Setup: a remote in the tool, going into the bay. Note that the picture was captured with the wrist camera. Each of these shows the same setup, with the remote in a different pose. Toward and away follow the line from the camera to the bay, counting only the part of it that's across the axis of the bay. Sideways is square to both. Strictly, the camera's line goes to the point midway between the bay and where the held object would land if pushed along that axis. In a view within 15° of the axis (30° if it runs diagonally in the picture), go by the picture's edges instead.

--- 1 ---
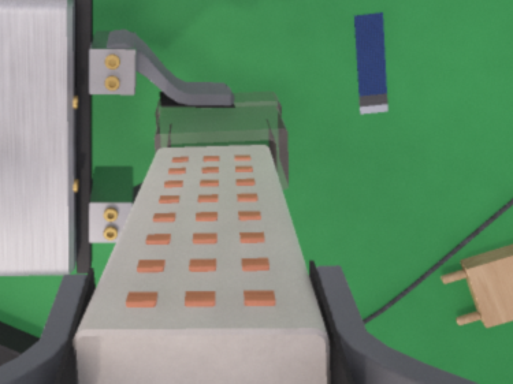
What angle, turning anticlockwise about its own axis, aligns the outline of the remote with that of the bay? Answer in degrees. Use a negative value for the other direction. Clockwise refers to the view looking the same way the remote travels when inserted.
0
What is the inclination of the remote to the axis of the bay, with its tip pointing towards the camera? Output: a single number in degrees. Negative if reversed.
-9
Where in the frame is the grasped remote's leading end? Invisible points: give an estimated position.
[213, 167]
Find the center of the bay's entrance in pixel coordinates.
[221, 162]

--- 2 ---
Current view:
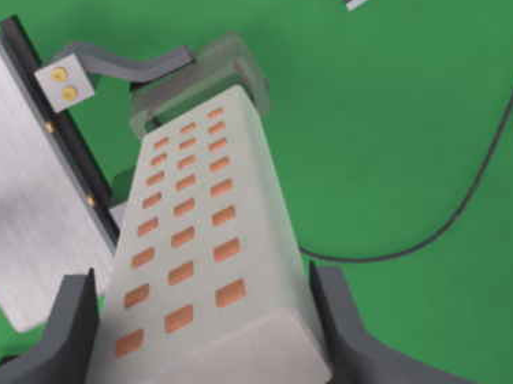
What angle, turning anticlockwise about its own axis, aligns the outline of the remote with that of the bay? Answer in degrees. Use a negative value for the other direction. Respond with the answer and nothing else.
0
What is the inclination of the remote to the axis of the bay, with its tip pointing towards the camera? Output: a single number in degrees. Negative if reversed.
0
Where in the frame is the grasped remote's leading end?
[200, 128]
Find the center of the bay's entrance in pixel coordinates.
[199, 115]

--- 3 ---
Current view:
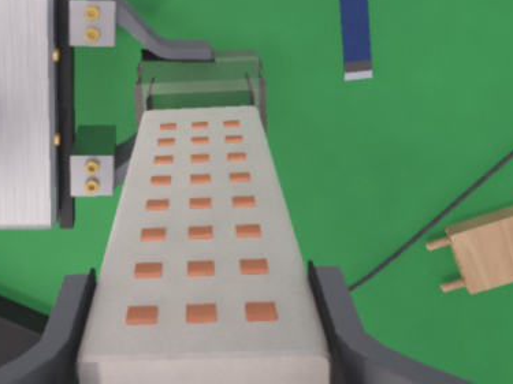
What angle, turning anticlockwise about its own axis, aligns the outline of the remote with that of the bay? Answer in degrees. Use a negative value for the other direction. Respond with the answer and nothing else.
0
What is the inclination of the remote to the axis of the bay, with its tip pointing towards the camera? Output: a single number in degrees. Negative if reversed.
0
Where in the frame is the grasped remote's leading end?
[200, 128]
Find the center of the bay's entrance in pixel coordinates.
[200, 112]

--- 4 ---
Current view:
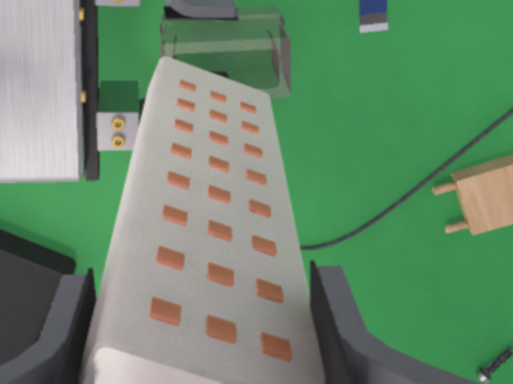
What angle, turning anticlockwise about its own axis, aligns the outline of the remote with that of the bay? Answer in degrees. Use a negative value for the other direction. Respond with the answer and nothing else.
24
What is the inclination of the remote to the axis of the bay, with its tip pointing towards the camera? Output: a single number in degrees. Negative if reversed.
2
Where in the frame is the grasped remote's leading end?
[208, 92]
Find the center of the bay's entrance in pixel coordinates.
[226, 71]

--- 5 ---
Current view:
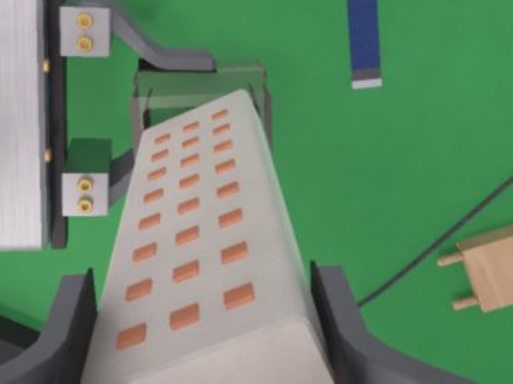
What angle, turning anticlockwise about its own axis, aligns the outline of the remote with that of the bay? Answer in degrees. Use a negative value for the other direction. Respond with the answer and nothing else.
-22
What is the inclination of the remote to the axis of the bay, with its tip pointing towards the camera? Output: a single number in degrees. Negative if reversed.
0
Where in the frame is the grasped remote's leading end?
[201, 128]
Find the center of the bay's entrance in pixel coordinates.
[201, 127]

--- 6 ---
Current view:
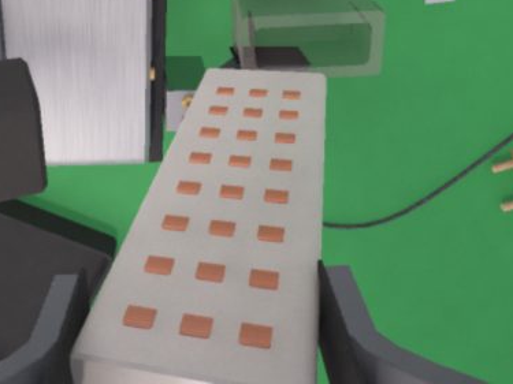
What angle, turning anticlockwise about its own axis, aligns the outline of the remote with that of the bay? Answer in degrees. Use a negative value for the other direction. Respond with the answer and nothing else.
0
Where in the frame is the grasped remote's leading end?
[264, 90]
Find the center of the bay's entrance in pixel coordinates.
[312, 46]
